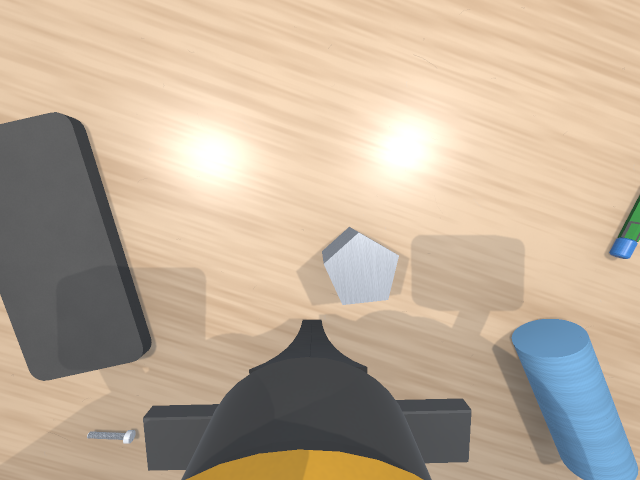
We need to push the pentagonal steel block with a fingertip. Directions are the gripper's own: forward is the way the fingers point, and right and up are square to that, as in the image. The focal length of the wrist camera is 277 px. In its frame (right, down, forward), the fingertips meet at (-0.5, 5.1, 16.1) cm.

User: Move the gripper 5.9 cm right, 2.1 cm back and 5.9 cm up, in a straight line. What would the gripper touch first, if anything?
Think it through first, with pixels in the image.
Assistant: Path of the gripper's tip: (312, 326) to (430, 227)
Height above the table: 2.2 cm to 4.3 cm
After 2.1 cm, a finger hits the pentagonal steel block at (342, 304).
Answer: The pentagonal steel block

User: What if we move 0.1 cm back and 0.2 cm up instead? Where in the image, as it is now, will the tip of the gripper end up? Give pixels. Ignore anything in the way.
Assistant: (312, 324)
